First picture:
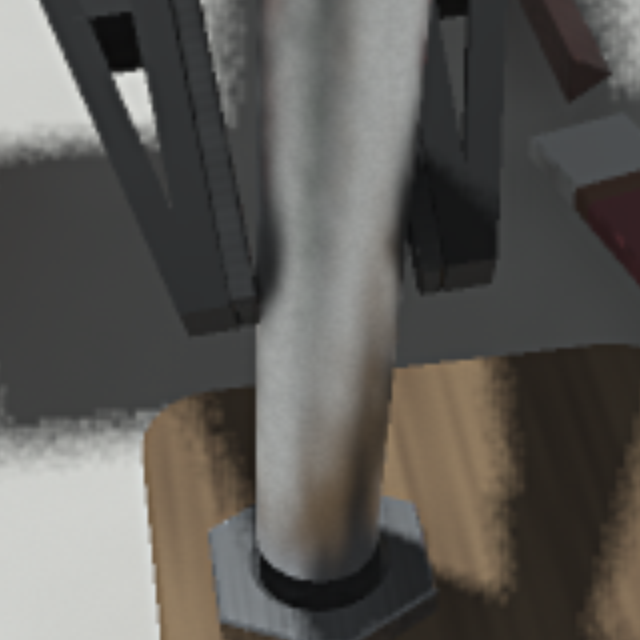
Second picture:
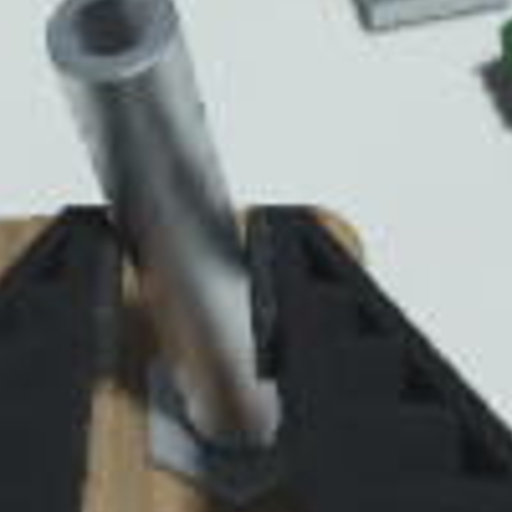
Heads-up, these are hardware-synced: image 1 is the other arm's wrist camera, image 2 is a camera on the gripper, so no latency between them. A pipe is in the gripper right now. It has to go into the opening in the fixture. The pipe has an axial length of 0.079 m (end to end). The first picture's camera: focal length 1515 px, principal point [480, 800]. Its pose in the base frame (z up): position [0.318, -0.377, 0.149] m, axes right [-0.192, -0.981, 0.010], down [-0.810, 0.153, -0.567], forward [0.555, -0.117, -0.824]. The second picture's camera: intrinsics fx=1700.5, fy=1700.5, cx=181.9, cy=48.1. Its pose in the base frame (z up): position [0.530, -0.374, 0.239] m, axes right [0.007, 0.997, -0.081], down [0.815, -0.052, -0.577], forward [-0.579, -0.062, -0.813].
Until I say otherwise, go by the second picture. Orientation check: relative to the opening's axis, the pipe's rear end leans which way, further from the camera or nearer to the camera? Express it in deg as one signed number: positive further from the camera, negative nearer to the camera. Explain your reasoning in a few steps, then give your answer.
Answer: If it were straight, the pipe would be seen about 24° from end-on
It's seen about 29° from end-on
Its rear end leans 29 - 24 = 5° further from the camera, so its tip points nearer to the camera
So: 5
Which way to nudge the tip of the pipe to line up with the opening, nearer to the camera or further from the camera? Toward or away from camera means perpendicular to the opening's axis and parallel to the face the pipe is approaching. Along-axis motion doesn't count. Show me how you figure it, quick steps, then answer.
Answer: The second picture: tip at [237, 401], opening at [238, 403]
The first picture: tip at [317, 534], opening at [320, 558]
Let g be the gap along the axis, d the offset away from the second picture's camera, and s the offset to the right in the second picture
s ≈ -0.1 mm
In the second picture it looks 0.3 mm out along the axis: 0.4 g + 0.92 d = 0.3
In the first picture it looks 2.6 mm out along the axis: 0.69 g - 0.71 d - 0.11 s = 2.6
Solving: g = 2.8 mm, d = -0.9 mm
So: Further
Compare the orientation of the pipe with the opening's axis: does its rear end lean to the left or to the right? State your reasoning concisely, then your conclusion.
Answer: Tip at [237, 401]
50 mm back along its center line: [165, 189]
If it were straight, that would be at [212, 213]
The difference has a component of 43.1 px to the left
At about 9.15 px/mm, that's 43.1 / 9.15 = 4.7 mm
Its rear end leans asin(4.7 / 50) = 5° that way, so its tip points to the right
So: Left
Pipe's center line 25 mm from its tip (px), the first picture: [325, 360]
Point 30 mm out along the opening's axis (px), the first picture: [296, 338]
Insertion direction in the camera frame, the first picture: [-0.01, 0.57, 0.82]
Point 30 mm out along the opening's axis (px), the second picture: [224, 301]
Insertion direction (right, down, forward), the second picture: [0.08, 0.58, 0.81]
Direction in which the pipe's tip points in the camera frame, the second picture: [0.18, 0.62, 0.76]
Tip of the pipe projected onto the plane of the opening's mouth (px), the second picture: [238, 410]
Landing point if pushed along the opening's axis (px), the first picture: [319, 552]
